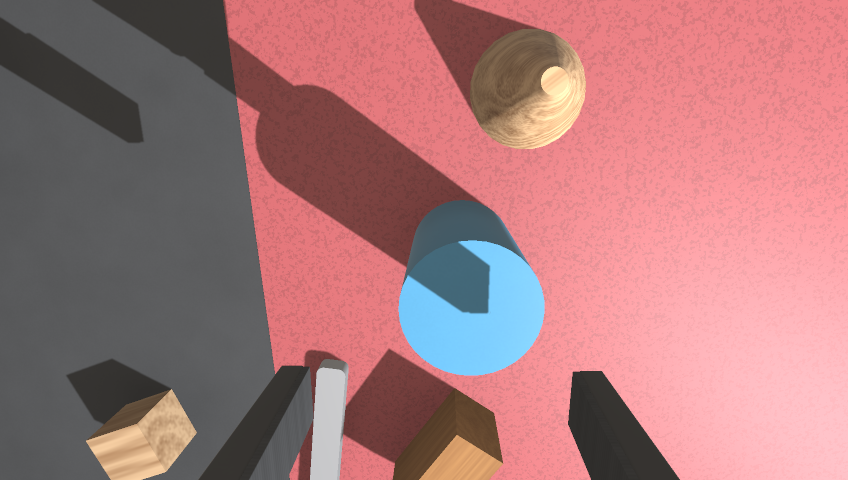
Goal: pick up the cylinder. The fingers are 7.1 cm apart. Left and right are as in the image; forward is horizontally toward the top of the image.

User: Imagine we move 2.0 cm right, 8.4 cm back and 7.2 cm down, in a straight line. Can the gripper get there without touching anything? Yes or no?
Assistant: Yes

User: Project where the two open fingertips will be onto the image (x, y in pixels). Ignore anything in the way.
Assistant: [405, 460] and [555, 464]

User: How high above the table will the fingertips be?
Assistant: 3.4 cm

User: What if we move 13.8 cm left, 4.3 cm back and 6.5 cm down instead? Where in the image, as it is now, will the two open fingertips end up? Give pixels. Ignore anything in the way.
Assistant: [57, 387] and [211, 390]
